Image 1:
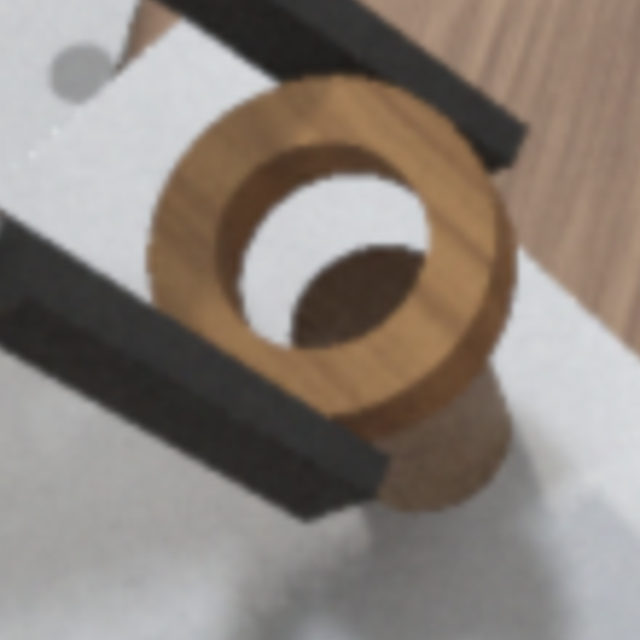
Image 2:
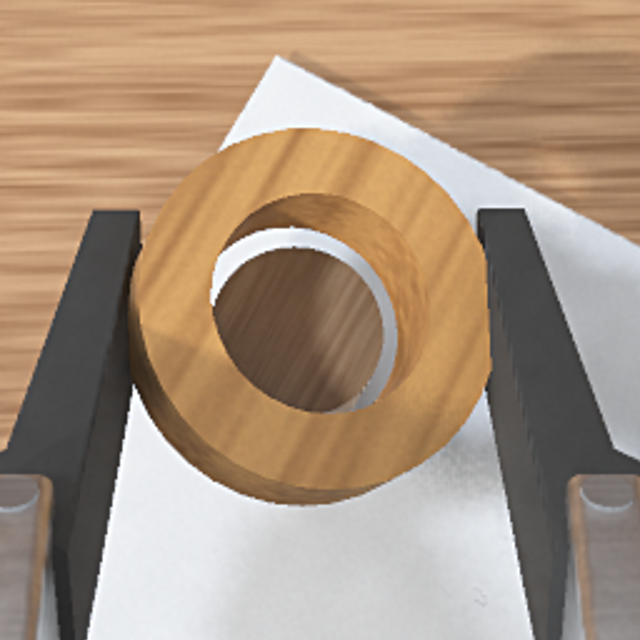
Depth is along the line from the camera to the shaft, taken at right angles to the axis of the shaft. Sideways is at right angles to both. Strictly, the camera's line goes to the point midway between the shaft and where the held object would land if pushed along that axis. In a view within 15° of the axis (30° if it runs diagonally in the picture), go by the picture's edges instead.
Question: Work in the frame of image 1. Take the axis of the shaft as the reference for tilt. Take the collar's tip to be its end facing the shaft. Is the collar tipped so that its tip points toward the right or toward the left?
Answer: Its tip points toward the right.

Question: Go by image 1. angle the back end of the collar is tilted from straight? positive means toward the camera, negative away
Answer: +5°

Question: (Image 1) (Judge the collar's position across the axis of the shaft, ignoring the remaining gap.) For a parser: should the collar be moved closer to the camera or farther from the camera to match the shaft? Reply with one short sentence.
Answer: It should be moved closer to the camera.

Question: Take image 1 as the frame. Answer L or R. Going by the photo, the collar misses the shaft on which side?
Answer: L

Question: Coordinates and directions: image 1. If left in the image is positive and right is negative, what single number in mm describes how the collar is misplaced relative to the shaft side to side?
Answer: +1.5 mm
